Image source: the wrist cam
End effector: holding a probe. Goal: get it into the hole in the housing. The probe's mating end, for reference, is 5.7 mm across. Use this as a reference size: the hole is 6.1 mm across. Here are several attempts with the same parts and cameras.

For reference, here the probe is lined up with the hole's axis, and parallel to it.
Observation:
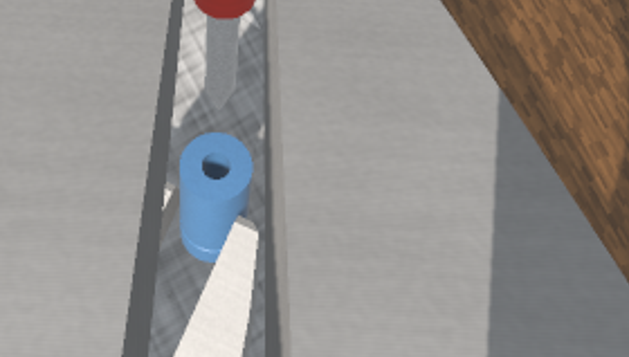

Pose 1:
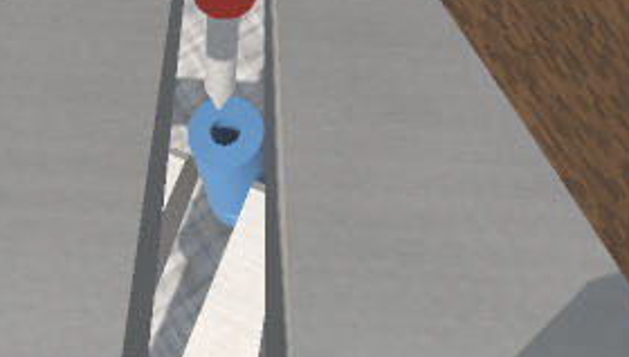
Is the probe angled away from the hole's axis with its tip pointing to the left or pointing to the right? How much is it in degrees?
9 deg left

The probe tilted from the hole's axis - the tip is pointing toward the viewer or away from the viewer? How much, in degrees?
1 deg toward

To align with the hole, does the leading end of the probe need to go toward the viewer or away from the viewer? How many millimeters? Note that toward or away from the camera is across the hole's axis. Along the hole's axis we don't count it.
0 mm

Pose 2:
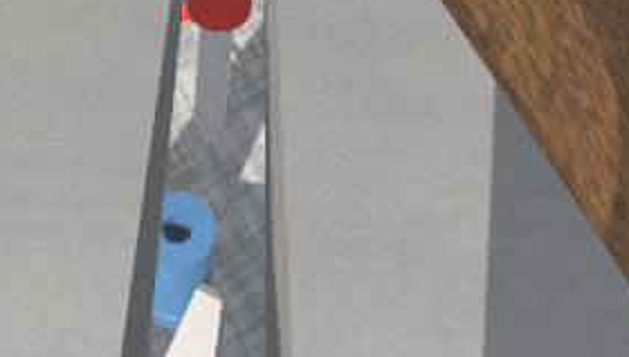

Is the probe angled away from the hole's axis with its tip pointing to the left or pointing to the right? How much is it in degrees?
2 deg left

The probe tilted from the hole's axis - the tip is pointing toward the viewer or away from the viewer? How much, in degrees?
6 deg toward

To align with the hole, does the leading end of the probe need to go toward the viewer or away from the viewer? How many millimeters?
7 mm toward
